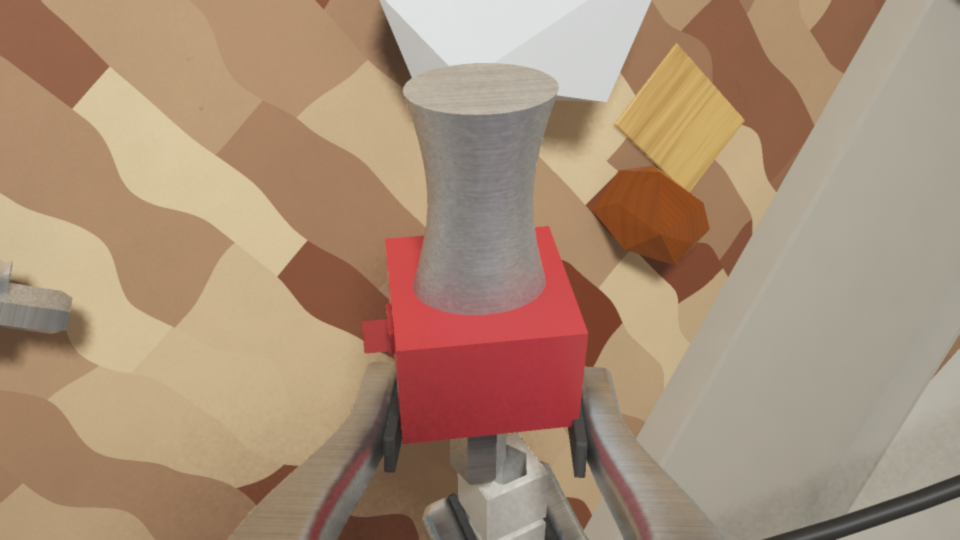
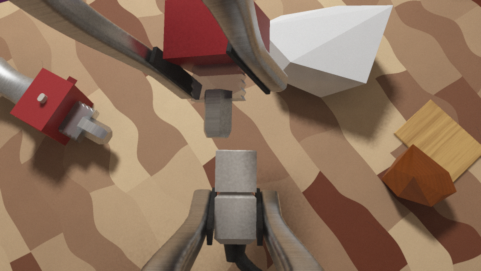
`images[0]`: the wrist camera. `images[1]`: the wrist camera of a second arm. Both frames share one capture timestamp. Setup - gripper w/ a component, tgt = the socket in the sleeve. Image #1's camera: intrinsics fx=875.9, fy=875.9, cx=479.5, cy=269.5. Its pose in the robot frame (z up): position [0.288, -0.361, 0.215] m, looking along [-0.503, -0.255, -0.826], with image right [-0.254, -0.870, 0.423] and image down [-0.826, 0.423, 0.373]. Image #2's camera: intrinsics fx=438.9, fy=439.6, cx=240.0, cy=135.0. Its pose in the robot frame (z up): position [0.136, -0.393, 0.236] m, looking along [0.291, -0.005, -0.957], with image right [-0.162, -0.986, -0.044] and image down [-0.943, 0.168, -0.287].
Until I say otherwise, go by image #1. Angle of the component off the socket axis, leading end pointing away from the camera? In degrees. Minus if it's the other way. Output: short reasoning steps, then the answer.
Leading end at (478, 469)
50 mm back along its center line: (480, 245)
If it were straight, that would be at (476, 244)
The difference has a component of 0.8 px nearer to the camera
At about 3.97 px/mm, that's 0.8 / 3.97 = 0.2 mm
Its tail end leans asin(0.2 / 50) = 0° that way
So: 0
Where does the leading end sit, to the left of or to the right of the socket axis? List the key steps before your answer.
Leading end at (478, 469), socket at (502, 463)
Gap along the axis ≈ 4.2 mm
Pushed straight in, it lands at (478, 484)
Its miss has a component of 24.3 px to the left
Scale that way ≈ 5.37 px/mm
Offset = 24.3 / 5.37 = 4.5 mm
So: Left
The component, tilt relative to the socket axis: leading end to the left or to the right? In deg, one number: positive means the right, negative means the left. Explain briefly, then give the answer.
Leading end at (478, 469)
50 mm back along its center line: (480, 245)
If it were straight, that would be at (476, 244)
The difference has a component of 3.3 px to the right
At about 6.83 px/mm, that's 3.3 / 6.83 = 0.5 mm
Its tail end leans asin(0.5 / 50) = 1° that way, so its leading end points to the left
So: -1
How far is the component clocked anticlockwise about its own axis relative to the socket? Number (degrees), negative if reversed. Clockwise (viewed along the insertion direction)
-20
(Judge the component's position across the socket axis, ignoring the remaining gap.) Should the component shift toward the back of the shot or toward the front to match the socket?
Toward the back
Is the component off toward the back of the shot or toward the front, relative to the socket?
Toward the front
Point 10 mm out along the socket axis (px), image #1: (503, 426)
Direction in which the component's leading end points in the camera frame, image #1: [-0.01, 0.79, 0.61]
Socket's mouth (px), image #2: (236, 150)
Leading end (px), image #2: (217, 137)
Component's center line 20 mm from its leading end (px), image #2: (218, 77)
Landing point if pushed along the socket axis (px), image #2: (216, 150)
